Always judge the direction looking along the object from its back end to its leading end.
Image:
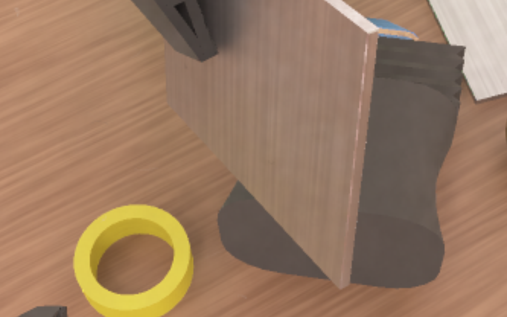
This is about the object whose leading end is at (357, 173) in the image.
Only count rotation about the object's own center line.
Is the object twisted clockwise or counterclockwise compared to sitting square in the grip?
counterclockwise
